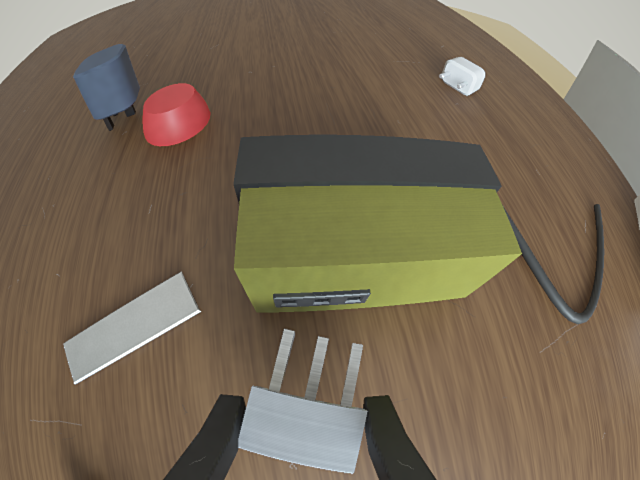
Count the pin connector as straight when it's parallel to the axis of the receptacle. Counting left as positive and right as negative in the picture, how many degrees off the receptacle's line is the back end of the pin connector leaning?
15.9°
